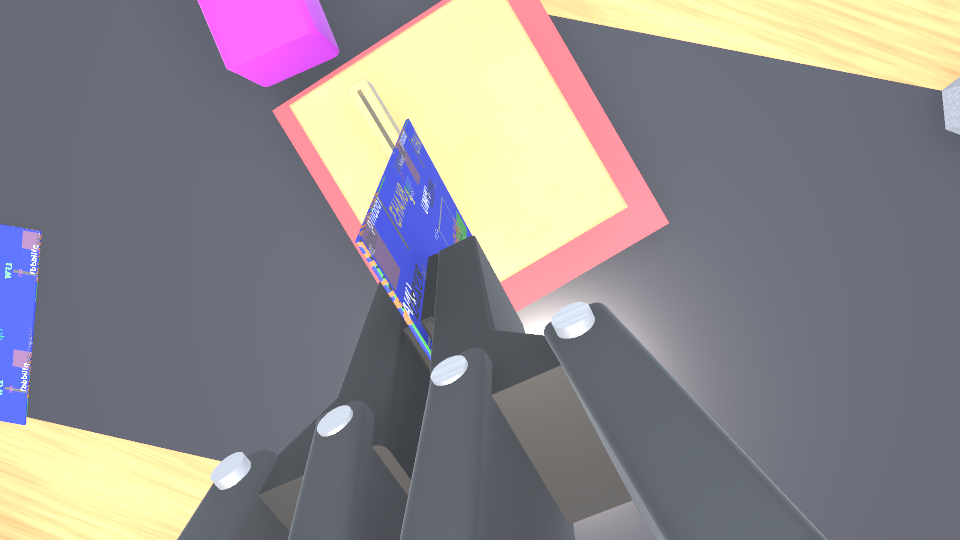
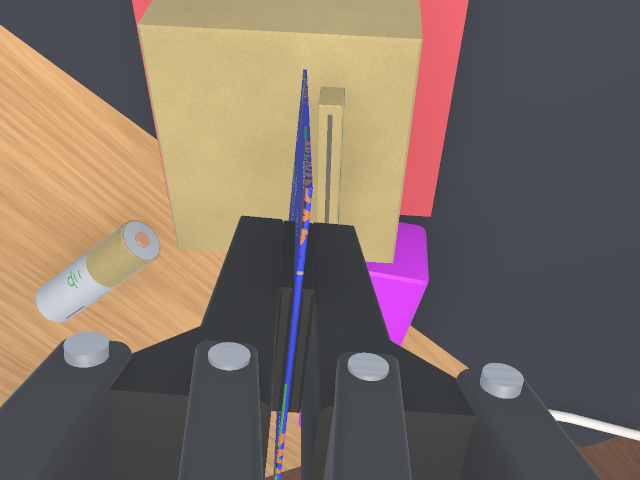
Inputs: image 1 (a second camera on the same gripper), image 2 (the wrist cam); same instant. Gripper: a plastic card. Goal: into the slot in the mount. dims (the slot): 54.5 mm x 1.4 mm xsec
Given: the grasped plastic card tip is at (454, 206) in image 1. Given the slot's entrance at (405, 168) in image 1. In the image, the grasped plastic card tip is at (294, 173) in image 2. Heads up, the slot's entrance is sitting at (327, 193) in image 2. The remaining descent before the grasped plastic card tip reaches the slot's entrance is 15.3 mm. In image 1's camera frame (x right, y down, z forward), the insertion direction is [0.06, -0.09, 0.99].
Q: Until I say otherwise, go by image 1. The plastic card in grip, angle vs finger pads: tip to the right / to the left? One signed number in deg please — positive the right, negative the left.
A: 0
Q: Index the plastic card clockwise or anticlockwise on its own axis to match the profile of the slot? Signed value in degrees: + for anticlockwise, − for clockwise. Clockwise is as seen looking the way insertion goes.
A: +5
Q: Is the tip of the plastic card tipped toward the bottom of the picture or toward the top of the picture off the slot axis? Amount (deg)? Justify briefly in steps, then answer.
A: Tip at (454, 206)
20 mm back along its center line: (454, 232)
If it were straight, that would be at (446, 206)
The difference has a component of 26.4 px toward the bottom of the picture
At about 4.06 px/mm, that's 26.4 / 4.06 = 6.5 mm
Its back end leans asin(6.5 / 20) = 19° that way, so its tip points toward the top of the picture
So: up, 19°
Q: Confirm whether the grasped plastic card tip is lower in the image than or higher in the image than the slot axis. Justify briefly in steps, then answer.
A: Tip at (454, 206), slot at (405, 168)
Gap along the axis ≈ 15.3 mm
Pushed straight in, it lands at (460, 207)
Its miss has a component of 38.7 px toward the bottom of the picture
Scale that way ≈ 3.34 px/mm
Offset = 38.7 / 3.34 = 11.6 mm
So: lower
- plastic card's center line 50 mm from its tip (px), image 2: (292, 256)
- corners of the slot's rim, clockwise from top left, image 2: (327, 117), (332, 118), (327, 256), (323, 255)
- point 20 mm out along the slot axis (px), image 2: (322, 238)
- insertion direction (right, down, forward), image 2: [0.08, -0.68, 0.73]
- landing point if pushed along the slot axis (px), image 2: (300, 140)
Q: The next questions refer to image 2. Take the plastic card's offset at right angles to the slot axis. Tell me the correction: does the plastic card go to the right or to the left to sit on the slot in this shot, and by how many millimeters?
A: To the right, 9.8 millimeters
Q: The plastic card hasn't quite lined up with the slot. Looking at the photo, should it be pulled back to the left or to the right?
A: It should be pulled back to the right.
